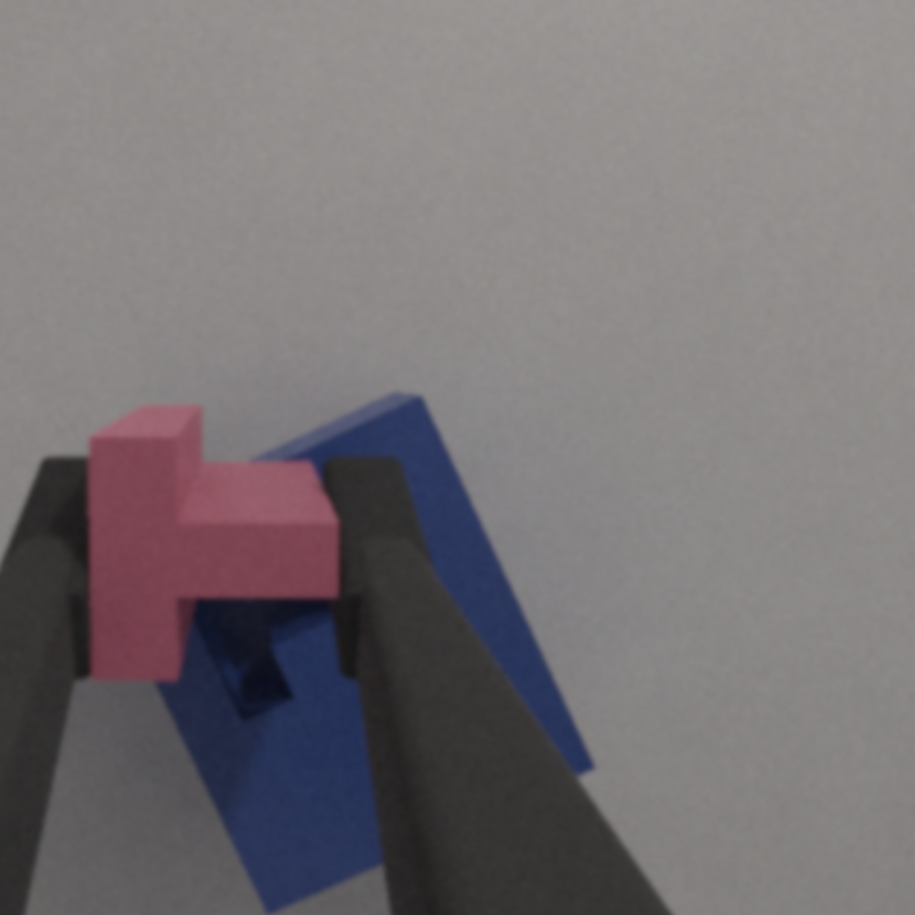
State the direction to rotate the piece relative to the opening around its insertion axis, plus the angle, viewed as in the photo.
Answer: counterclockwise, 25°
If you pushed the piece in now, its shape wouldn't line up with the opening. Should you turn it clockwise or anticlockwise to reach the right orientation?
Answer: Turn it anticlockwise.
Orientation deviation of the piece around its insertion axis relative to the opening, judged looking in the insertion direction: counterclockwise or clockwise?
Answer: clockwise
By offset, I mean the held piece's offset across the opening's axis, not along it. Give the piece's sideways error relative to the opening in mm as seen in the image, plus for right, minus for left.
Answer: -8.0 mm
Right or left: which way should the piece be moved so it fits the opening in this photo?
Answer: right
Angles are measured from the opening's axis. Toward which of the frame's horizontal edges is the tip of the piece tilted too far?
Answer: Toward the top edge
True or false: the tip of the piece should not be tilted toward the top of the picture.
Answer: True
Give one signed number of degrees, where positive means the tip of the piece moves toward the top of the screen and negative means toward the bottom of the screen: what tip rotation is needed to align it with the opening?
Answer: -2
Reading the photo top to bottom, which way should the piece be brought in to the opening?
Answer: Toward the bottom
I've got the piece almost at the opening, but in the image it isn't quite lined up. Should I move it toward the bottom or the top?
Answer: bottom
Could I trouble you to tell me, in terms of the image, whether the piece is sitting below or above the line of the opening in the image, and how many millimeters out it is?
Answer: Above, 19.4 mm
